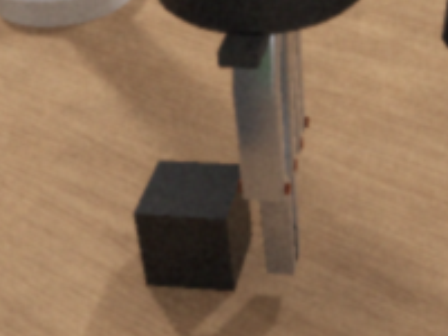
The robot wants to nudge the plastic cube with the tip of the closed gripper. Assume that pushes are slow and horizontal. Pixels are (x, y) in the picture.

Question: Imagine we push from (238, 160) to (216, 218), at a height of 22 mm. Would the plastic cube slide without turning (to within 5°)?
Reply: No
